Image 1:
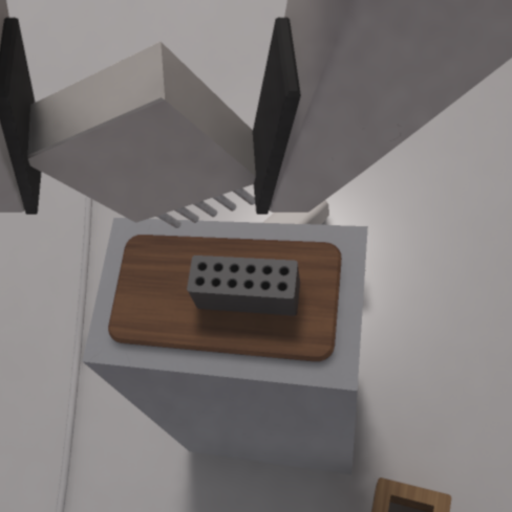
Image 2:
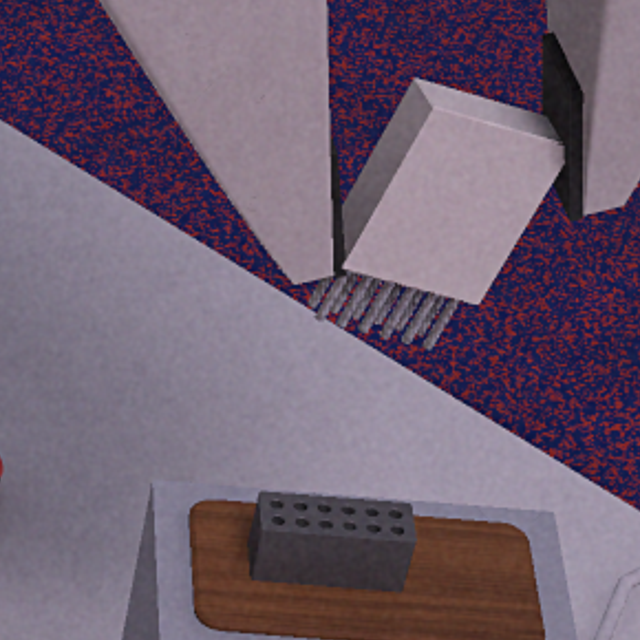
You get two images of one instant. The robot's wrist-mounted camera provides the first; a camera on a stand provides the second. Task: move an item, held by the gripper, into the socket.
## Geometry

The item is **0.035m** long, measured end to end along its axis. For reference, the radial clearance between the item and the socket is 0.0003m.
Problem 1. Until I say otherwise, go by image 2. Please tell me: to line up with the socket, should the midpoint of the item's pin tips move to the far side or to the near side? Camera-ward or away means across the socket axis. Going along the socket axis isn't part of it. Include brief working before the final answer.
Image 2: bottom at (369, 326), socket at (337, 516)
Image 1: bottom at (222, 200), socket at (241, 276)
Let g be the gap along the axis, d the offset away from image 2's camera, and s the offset to the right in image 2
s ≈ -2.0 mm
In image 2 it looks 26.9 mm out along the axis: 0.76 g + 0.65 d = 26.9
In image 1 it looks 12.8 mm out along the axis: 0.42 g - 0.72 d + 0.54 s = 12.8
Solving: g = 34.6 mm, d = 0.9 mm
Answer: near side
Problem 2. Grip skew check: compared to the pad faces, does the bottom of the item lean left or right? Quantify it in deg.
34° left
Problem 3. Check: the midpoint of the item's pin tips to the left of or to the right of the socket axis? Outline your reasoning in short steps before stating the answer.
Bottom at (369, 326), socket at (337, 516)
Gap along the axis ≈ 34.7 mm
Pushed straight in, it lands at (324, 508)
Its miss has a component of 13.9 px left
Scale that way ≈ 6.92 px/mm
Offset = 13.9 / 6.92 = 2.0 mm
Answer: left
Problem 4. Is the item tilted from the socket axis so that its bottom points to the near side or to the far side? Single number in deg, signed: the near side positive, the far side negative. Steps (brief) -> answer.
If it were straight, the item would be seen about 53° from end-on
It's seen about 67° from end-on
Its top leans 67 - 53 = 14° to the far side, so its bottom points to the near side
Answer: 14
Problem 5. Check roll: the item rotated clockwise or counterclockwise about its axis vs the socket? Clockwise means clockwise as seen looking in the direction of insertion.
counterclockwise
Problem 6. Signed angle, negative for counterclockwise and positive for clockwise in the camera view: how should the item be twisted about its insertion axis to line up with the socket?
11°
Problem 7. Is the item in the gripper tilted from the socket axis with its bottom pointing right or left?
left
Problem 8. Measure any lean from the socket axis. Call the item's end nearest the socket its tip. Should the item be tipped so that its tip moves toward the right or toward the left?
Its tip should move toward the right.
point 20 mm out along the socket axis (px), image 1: (226, 233)
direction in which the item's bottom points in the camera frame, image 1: [0.56, 0.24, 0.79]
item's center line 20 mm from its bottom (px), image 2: (438, 207)
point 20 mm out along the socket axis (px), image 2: (362, 413)
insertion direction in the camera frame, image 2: [-0.03, 0.72, 0.69]
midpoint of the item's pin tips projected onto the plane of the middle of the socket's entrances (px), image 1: (248, 283)
